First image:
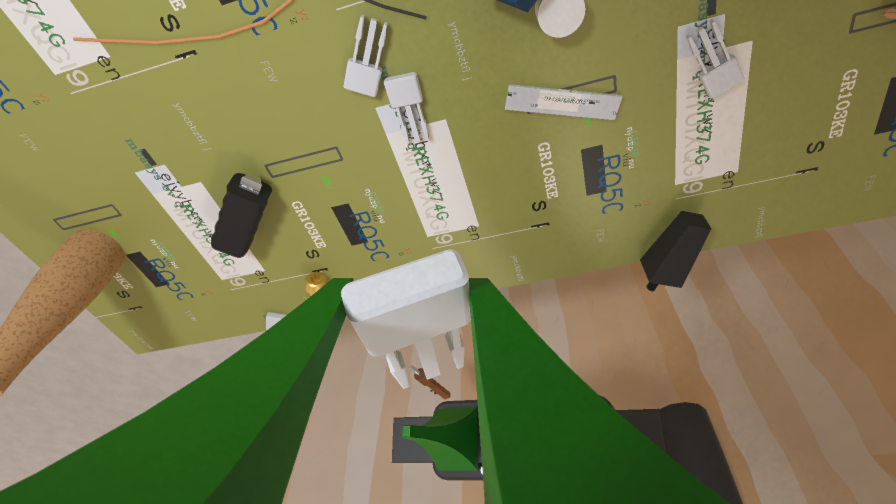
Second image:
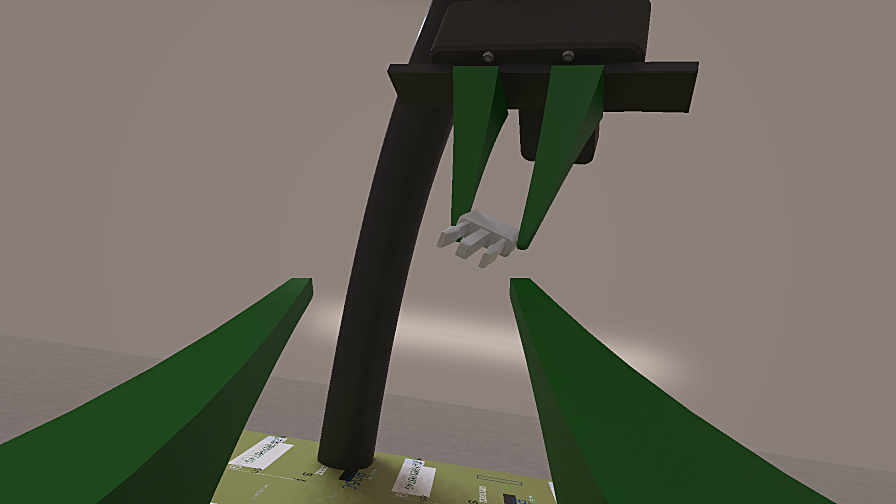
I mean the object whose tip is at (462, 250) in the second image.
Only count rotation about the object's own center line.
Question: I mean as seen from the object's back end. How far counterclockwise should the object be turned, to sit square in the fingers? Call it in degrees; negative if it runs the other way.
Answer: -20
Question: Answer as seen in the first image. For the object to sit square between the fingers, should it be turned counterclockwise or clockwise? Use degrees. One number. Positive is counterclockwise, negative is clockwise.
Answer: -20
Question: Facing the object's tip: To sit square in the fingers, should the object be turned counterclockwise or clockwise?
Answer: counterclockwise
